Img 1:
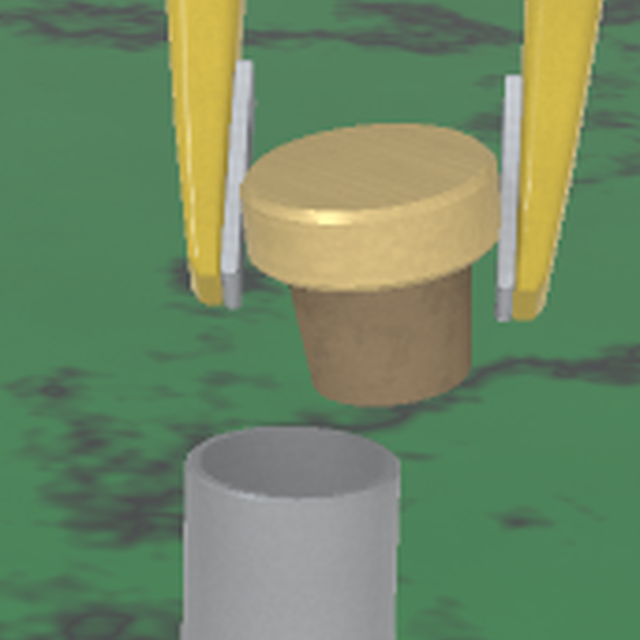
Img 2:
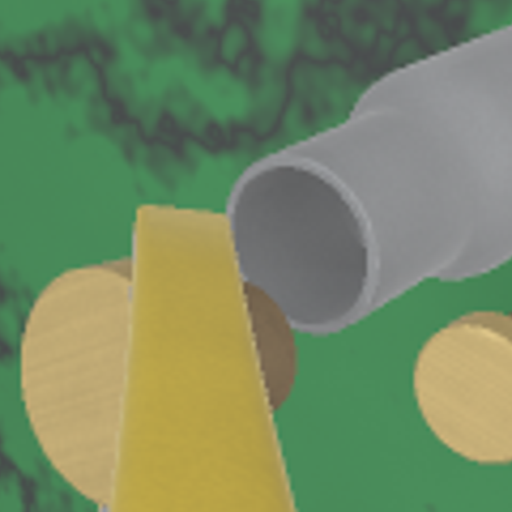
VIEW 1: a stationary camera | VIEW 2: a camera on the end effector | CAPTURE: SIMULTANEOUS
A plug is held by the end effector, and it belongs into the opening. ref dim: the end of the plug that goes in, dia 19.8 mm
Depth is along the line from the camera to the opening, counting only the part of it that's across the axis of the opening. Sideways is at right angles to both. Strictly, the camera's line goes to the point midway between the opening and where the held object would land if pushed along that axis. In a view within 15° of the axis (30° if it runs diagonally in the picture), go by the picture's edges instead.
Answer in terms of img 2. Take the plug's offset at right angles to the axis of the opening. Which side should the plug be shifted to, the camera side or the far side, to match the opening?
The camera side, 7.0 mm.
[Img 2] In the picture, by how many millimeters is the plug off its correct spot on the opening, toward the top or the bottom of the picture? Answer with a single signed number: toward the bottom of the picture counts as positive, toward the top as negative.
+7.7 mm
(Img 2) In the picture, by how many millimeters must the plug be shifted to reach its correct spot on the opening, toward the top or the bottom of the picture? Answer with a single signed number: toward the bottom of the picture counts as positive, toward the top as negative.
-7.7 mm
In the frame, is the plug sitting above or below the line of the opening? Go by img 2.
Below
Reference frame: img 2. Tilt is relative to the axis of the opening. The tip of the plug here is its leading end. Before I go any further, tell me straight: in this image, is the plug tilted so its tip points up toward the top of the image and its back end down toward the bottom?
No
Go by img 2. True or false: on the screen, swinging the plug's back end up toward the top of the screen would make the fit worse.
True
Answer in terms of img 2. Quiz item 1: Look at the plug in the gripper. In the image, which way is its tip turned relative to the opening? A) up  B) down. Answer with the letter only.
B
